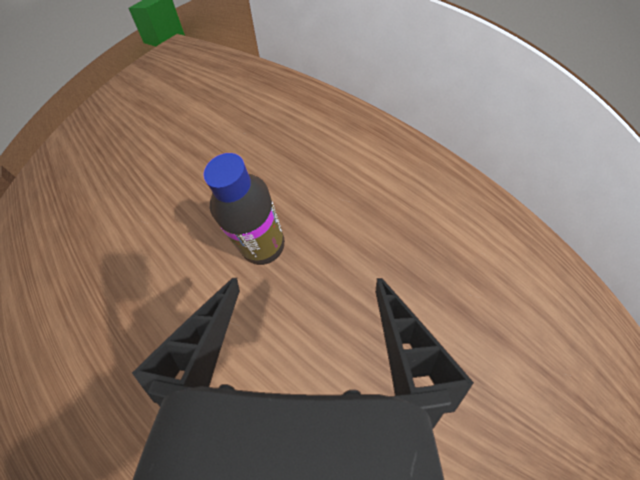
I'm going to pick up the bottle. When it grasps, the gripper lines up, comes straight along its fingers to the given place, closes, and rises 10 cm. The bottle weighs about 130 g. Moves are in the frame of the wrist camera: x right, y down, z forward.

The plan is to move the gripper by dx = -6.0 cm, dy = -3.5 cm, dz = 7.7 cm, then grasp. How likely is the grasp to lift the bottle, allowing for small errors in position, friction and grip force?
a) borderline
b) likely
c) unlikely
b

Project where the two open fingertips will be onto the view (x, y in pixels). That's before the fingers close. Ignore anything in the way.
[198, 226] and [281, 225]
